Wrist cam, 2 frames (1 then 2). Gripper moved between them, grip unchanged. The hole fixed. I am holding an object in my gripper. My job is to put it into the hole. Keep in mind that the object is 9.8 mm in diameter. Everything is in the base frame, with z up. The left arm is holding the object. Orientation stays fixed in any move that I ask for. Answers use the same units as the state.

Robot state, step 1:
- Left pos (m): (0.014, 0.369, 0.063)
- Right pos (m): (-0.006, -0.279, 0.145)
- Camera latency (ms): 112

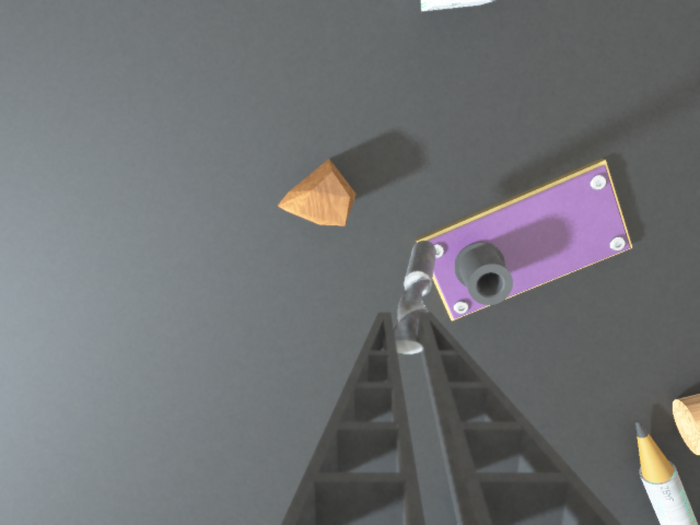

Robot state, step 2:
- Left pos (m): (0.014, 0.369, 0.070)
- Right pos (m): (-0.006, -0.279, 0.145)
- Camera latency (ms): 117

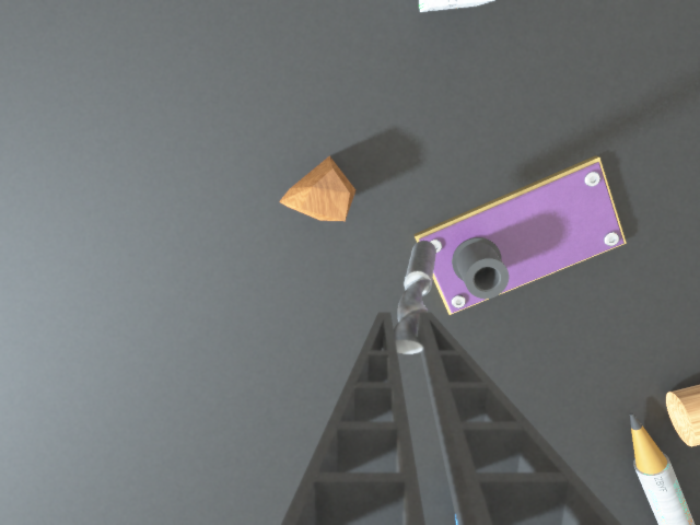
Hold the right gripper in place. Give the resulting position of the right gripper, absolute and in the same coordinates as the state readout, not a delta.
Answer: (-0.006, -0.279, 0.145)
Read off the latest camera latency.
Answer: 117 ms
